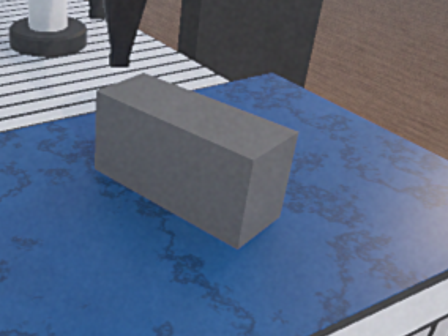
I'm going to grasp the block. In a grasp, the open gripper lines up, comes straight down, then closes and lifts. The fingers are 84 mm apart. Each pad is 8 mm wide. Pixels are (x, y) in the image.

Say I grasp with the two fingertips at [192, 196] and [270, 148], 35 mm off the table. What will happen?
It's held firmly, and lifts cleanly.
